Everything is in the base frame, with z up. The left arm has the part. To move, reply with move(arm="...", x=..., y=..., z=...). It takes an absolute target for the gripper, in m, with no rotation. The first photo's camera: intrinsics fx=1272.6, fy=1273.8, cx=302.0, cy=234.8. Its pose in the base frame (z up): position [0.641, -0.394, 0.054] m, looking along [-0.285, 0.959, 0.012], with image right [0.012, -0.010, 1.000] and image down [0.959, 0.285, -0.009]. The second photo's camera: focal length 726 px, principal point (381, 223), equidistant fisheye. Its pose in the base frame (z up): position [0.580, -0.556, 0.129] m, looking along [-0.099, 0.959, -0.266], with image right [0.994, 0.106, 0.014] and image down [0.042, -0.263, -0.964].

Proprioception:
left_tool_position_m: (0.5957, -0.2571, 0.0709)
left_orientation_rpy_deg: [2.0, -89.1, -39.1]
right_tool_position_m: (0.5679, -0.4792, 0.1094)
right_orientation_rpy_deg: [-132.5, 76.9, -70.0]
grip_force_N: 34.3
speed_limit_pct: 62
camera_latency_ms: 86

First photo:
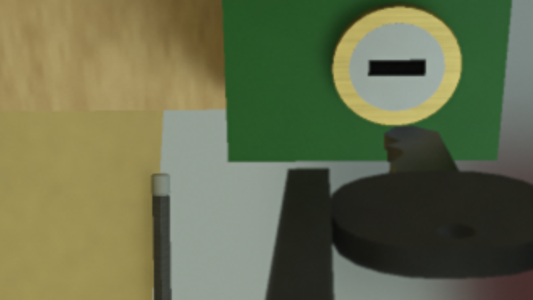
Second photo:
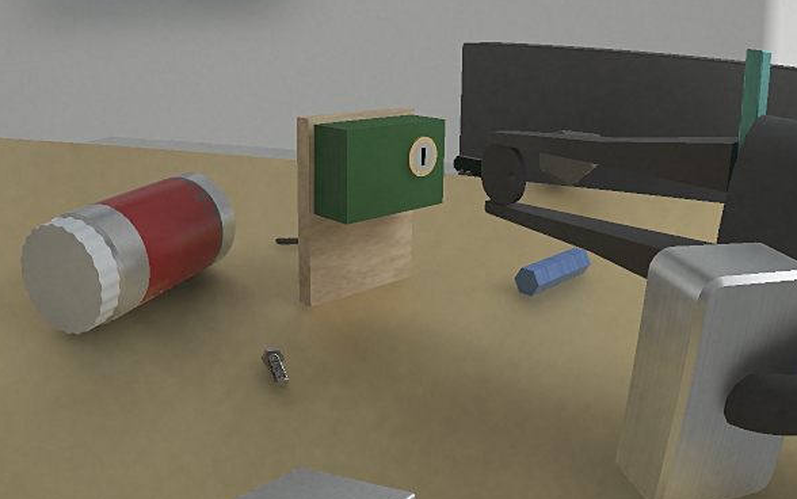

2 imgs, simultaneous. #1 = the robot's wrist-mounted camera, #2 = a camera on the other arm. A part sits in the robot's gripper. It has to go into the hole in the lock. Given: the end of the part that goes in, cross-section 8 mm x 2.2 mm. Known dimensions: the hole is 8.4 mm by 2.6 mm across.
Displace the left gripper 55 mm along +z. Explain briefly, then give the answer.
Now at (0.5957, -0.2571, 0.0709)
Move by (0.0000, 0.0000, 0.0550)
x: 0.5957 + 0.0000 = 0.5957
y: -0.2571 + 0.0000 = -0.2571
z: 0.0709 + 0.0550 = 0.1259
Answer: move(arm="left", x=0.5957, y=-0.2571, z=0.1259)
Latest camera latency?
86 ms
